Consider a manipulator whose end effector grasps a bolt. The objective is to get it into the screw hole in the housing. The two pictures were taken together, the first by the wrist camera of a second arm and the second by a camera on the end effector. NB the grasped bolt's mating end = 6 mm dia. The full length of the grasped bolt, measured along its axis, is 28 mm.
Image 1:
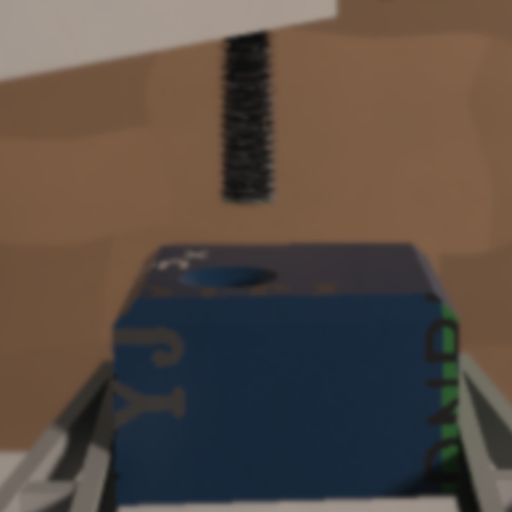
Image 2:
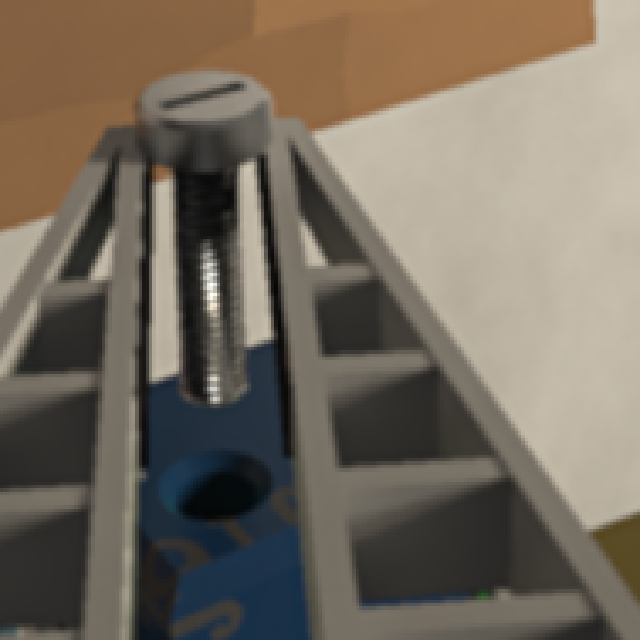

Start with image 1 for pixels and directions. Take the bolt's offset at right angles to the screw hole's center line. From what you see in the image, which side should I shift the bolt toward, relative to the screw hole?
The left
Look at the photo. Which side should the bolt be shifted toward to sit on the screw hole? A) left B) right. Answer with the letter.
A
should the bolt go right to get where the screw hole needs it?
no
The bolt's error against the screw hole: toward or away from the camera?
Away
